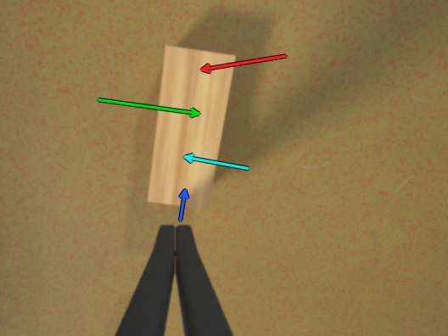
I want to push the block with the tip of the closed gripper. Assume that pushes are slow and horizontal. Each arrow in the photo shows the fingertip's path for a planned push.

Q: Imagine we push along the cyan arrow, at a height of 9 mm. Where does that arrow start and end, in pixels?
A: From (248, 168) to (185, 157)

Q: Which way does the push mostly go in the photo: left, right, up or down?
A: left

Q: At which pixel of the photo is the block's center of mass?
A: (187, 130)

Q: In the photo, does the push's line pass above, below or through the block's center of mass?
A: Below it

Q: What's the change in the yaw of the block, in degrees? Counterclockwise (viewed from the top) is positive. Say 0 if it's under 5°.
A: -30
